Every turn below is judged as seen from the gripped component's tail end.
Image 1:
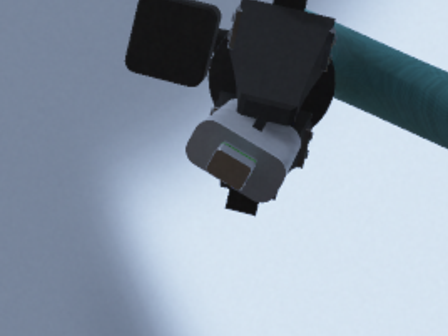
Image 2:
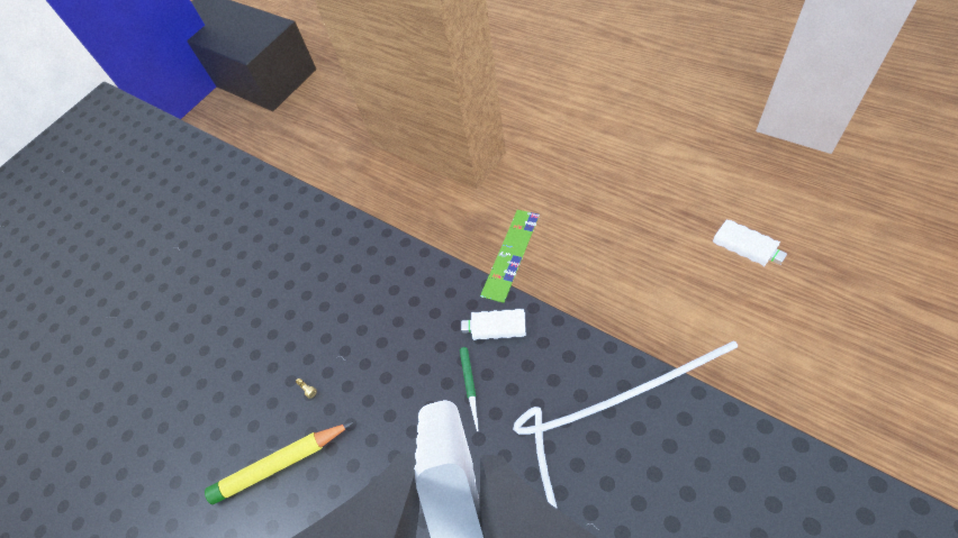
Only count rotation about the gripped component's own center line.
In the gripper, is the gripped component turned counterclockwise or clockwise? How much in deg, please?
counterclockwise, 16°
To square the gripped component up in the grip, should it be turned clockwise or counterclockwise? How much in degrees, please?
clockwise, 16°
